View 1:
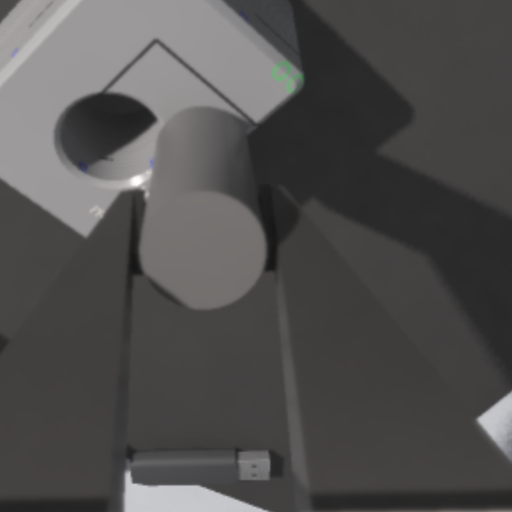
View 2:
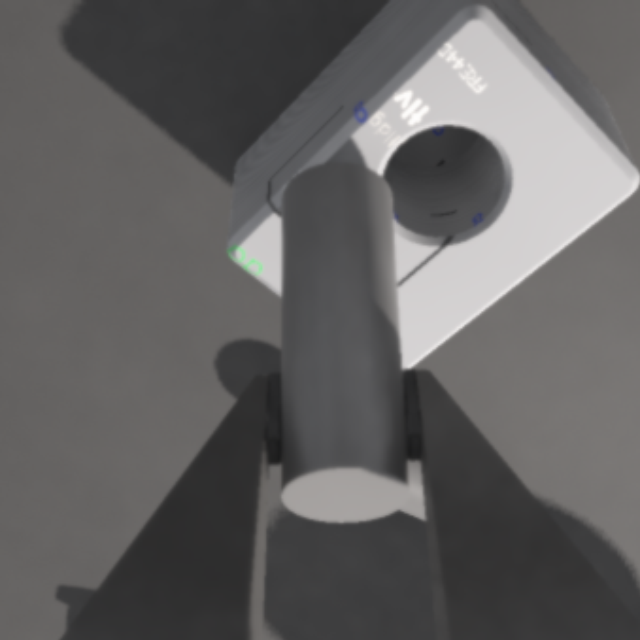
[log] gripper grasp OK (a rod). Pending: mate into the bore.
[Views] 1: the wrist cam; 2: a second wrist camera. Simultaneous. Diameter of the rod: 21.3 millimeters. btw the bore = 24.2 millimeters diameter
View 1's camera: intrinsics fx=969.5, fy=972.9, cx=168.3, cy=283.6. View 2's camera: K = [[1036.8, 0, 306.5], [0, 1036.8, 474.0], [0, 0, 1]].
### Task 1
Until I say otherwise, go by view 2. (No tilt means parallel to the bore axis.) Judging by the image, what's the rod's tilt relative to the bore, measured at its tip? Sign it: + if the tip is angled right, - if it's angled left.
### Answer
2.3°
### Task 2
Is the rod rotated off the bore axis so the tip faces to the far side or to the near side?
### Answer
Near side
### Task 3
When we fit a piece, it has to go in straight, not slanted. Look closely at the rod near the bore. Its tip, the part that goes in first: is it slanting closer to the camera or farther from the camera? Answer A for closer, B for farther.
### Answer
A
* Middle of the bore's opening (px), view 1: (111, 142)
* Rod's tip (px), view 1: (201, 152)
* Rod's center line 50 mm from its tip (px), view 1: (202, 226)
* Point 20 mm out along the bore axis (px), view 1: (105, 194)
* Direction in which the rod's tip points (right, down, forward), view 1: [0.03, -0.39, 0.92]
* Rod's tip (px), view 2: (336, 201)
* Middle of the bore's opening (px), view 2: (443, 186)
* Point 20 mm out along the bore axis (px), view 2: (453, 241)
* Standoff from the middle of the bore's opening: 4.6 mm
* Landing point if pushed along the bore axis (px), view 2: (336, 189)
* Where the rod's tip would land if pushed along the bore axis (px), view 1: (201, 140)
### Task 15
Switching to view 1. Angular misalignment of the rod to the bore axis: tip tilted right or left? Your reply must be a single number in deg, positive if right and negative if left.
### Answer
1.6
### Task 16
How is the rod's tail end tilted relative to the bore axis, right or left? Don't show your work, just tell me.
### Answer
Left
